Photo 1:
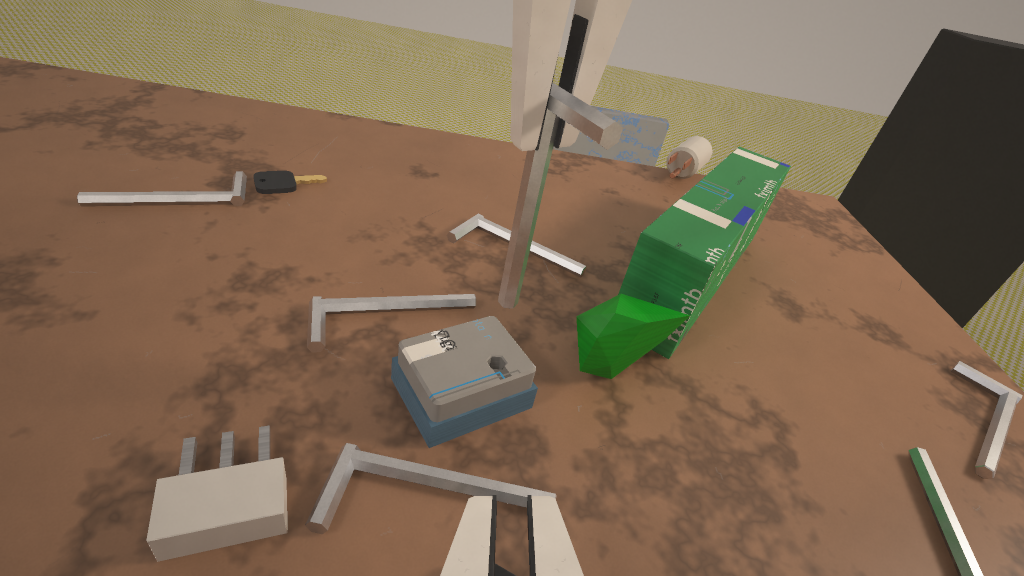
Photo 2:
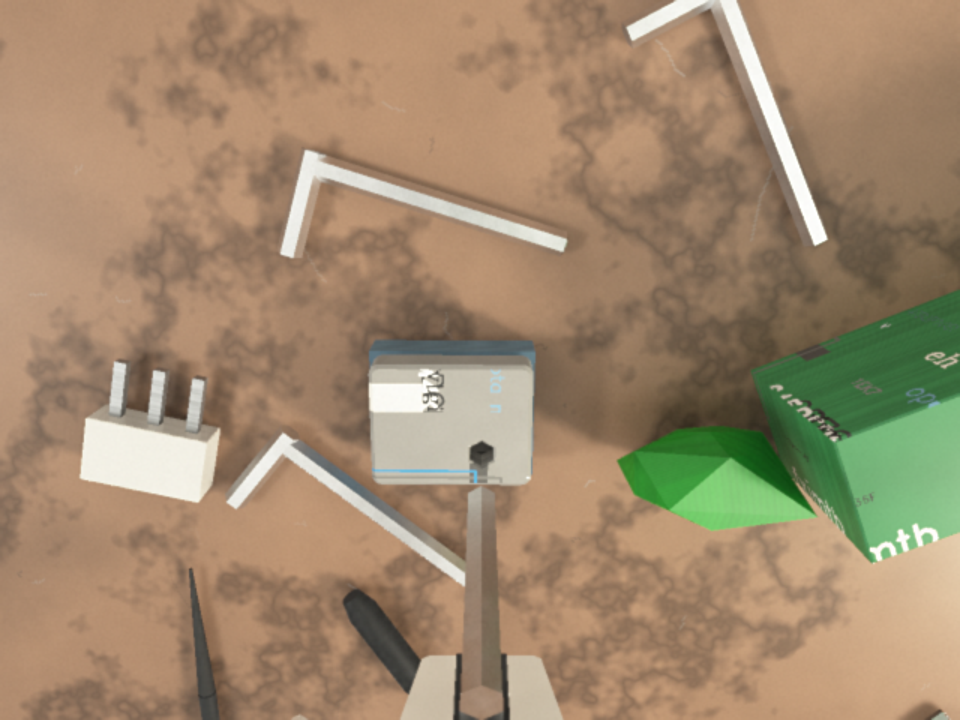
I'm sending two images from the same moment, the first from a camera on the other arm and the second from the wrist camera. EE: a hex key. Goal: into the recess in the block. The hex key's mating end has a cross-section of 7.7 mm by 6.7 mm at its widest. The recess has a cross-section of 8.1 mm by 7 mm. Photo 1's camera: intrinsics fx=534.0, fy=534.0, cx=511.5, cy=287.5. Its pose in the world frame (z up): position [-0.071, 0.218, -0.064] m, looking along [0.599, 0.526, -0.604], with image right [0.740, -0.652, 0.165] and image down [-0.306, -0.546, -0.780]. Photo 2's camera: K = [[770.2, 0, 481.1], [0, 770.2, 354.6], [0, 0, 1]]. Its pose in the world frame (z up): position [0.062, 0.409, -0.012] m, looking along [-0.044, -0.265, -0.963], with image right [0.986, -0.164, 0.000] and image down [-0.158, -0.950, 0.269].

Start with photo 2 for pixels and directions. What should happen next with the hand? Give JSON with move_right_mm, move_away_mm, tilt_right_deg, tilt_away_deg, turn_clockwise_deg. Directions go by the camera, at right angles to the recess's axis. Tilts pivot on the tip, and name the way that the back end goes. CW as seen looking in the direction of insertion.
{"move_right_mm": 0.0, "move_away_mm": 0.9, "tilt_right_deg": 0, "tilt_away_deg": 0, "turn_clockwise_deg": 0}

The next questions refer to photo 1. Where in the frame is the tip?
(507, 303)

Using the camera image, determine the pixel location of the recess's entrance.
(496, 361)

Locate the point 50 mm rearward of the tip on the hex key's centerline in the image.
(532, 184)

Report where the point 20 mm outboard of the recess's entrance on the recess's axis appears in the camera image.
(504, 326)

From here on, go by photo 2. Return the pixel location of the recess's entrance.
(481, 454)

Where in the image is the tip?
(481, 499)

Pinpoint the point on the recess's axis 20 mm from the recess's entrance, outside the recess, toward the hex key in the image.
(481, 483)

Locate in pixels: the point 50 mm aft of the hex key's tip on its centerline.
(481, 615)

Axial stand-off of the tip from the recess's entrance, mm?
31 mm

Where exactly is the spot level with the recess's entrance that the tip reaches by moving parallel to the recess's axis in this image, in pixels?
(481, 451)

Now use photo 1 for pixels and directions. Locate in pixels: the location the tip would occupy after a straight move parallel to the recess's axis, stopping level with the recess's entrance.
(495, 360)

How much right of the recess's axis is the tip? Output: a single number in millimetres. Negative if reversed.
-1
